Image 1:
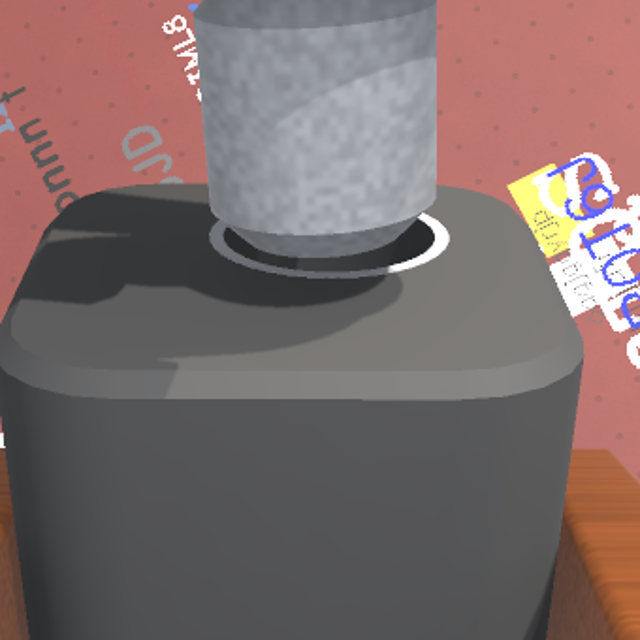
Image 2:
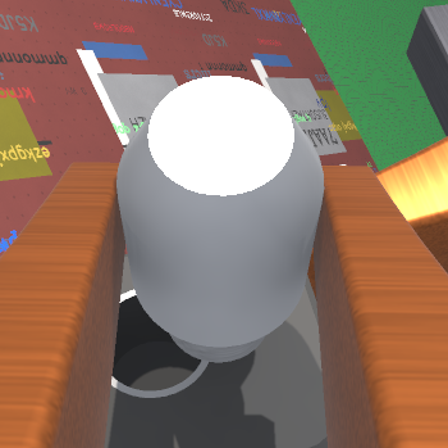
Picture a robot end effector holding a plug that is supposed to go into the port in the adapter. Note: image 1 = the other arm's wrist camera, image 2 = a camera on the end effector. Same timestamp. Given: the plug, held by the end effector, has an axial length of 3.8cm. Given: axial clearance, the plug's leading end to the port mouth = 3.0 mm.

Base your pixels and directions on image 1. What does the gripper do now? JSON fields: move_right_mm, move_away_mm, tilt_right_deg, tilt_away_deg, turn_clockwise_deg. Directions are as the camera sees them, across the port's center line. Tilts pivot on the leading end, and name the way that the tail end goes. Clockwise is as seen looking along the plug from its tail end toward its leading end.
{"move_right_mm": 0.3, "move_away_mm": 8.2, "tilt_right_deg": 3, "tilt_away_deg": -1, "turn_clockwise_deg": 0}

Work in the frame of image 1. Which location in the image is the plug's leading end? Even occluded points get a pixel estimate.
[324, 231]

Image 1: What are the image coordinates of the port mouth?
[328, 234]

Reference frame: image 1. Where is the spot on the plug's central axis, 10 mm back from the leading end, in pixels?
[316, 47]

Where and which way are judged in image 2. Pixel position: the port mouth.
[152, 340]

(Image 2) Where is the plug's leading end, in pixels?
[217, 318]

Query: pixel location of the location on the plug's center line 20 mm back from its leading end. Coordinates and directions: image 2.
[219, 238]

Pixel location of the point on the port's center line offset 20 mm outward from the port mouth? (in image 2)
[141, 255]

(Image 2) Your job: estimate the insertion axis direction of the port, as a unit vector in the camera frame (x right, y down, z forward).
[0.01, 0.53, 0.85]

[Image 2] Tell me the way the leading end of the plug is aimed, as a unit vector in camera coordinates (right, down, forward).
[0.01, 0.48, 0.88]

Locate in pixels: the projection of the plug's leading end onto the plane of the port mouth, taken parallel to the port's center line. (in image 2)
[217, 330]

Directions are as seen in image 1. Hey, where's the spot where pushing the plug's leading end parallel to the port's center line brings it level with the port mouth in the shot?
[323, 281]

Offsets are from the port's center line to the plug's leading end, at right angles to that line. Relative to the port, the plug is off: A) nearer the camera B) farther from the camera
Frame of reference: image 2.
B
